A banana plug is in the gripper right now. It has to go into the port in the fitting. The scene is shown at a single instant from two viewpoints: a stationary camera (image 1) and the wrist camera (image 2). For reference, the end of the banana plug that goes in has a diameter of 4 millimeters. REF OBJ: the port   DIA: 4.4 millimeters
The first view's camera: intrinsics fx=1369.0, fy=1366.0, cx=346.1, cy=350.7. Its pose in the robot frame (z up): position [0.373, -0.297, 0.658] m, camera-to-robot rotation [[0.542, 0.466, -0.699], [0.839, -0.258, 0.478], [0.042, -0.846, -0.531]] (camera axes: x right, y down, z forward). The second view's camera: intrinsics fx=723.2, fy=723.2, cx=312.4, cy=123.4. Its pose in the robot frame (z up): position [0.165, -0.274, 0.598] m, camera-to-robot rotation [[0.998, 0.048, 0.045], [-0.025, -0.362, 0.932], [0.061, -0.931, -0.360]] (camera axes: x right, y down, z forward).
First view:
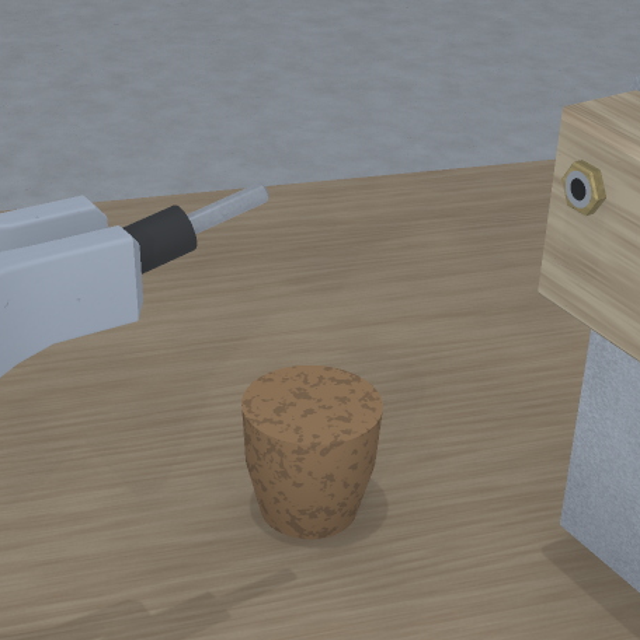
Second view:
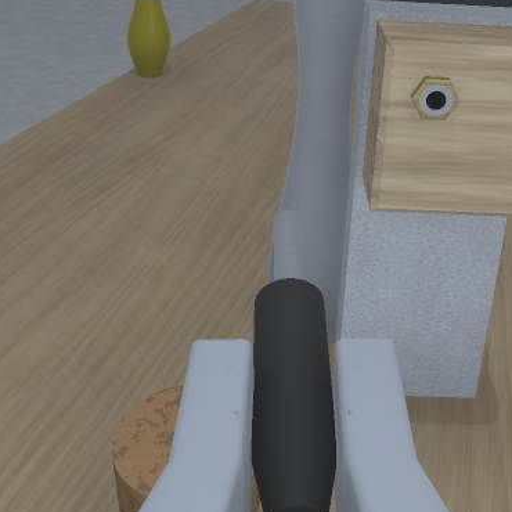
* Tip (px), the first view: (264, 191)
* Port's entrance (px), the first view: (578, 189)
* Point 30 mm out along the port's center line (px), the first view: (452, 222)
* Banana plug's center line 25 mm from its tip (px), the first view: (151, 242)
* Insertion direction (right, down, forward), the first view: [0.84, -0.26, 0.48]
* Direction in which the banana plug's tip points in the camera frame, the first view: [0.81, -0.42, 0.40]
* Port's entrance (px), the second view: (436, 100)
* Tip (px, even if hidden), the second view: (286, 217)
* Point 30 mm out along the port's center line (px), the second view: (466, 155)
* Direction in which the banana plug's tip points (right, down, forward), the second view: [-0.05, -0.52, 0.85]
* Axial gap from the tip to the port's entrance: 51 mm
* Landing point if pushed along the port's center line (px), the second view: (288, 105)
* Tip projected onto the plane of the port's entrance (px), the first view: (474, 142)

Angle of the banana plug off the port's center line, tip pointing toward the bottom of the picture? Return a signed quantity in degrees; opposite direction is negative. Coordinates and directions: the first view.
-10

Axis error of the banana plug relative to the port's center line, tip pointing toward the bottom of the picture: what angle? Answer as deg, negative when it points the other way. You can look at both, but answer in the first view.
-10

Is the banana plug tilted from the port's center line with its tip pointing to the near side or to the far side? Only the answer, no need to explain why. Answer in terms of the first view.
Near side

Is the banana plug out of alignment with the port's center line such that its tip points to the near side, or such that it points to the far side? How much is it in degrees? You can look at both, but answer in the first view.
Near side, 3°

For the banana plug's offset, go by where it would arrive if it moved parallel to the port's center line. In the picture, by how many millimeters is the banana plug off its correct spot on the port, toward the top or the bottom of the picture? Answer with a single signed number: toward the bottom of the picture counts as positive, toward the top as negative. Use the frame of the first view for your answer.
-14 mm

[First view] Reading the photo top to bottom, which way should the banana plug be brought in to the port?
Toward the bottom

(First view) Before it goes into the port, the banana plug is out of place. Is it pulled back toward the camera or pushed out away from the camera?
Pushed out

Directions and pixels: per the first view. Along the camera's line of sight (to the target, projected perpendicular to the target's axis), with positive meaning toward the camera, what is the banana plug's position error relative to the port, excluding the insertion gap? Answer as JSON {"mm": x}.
{"mm": -29}

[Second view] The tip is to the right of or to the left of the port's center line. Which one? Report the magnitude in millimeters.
Left, 31 mm

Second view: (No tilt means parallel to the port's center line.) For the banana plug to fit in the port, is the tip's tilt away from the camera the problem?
No
